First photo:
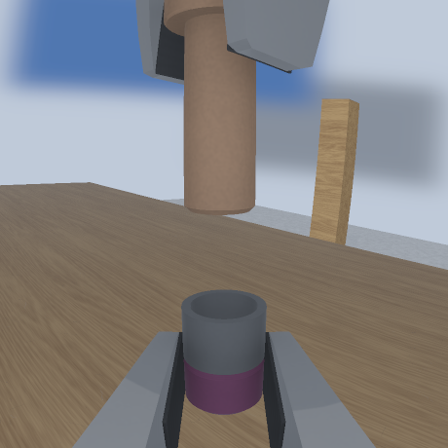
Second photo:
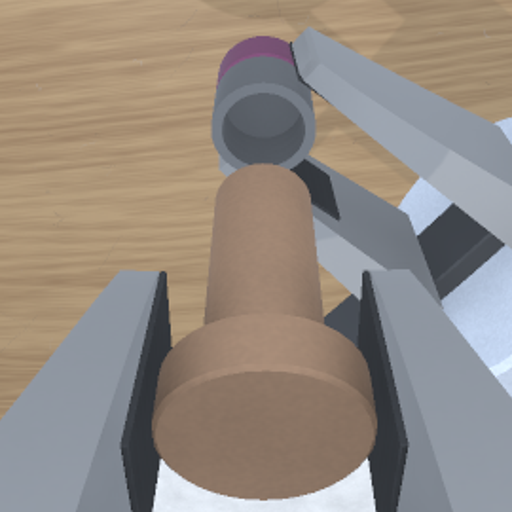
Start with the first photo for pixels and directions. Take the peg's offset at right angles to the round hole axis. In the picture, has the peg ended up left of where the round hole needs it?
Yes

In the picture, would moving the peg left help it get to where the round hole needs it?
No

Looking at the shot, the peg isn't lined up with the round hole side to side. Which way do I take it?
Right
